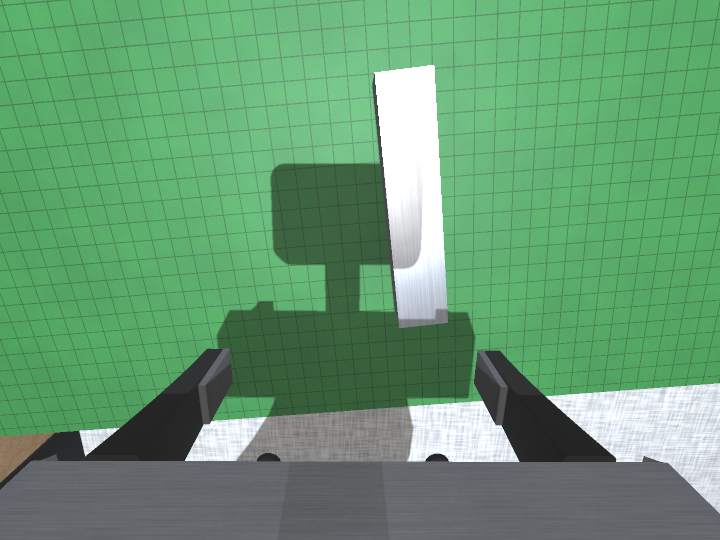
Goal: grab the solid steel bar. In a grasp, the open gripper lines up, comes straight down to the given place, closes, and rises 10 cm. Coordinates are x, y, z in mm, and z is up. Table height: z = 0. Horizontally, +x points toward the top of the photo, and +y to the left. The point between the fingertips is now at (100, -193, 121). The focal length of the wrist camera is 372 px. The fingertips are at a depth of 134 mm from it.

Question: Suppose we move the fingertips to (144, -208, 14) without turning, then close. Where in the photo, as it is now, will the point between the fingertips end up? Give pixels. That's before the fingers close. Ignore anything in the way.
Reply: (379, 206)

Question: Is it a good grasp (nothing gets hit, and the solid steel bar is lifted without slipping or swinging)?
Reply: Yes
